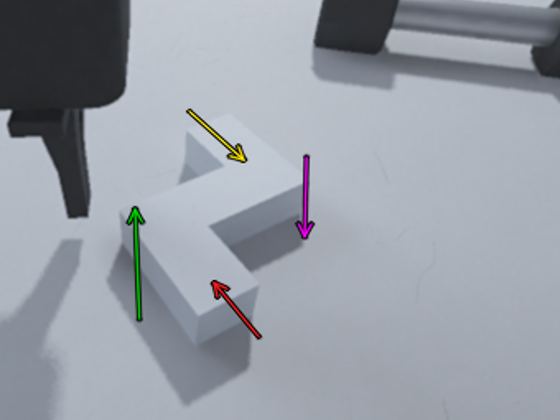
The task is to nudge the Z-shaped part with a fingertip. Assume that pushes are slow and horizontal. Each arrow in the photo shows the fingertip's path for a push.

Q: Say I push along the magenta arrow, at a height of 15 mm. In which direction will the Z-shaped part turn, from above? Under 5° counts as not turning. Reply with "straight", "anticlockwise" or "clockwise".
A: clockwise
